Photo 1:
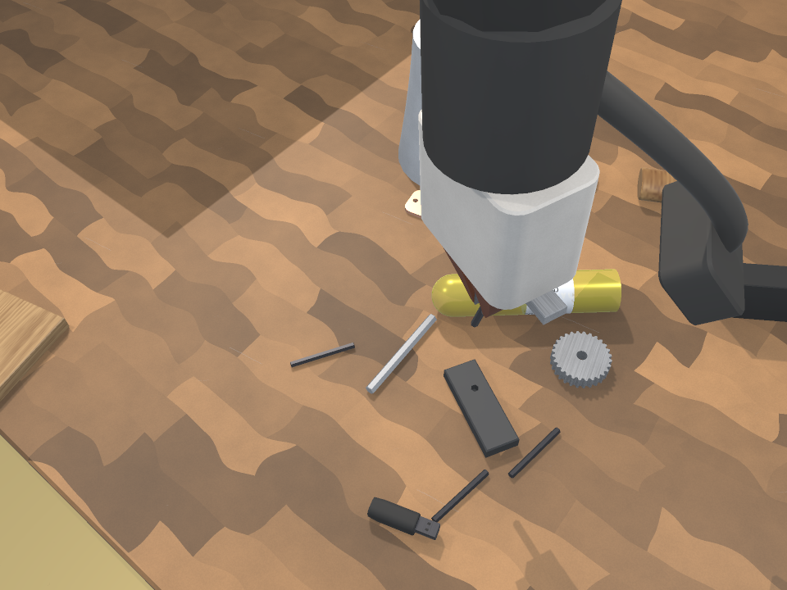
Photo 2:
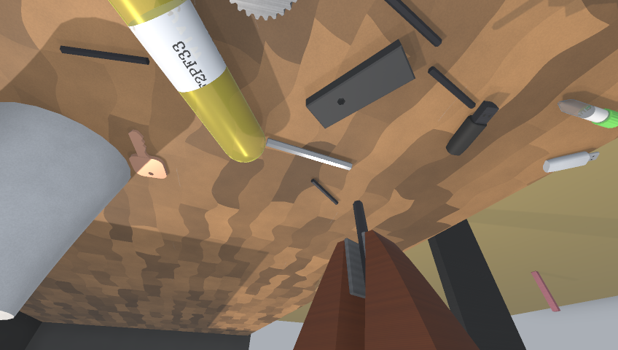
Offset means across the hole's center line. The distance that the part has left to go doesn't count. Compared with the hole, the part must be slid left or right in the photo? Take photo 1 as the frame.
Right
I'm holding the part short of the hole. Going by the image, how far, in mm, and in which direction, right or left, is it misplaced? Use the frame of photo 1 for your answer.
4.9 mm, left
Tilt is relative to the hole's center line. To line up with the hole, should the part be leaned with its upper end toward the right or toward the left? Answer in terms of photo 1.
Its upper end should be leaned toward the left.
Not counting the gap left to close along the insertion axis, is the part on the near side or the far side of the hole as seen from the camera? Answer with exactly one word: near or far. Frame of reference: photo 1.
near
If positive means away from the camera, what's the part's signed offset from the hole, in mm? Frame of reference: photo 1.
-2.4 mm
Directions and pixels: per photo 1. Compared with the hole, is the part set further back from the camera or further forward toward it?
Further forward
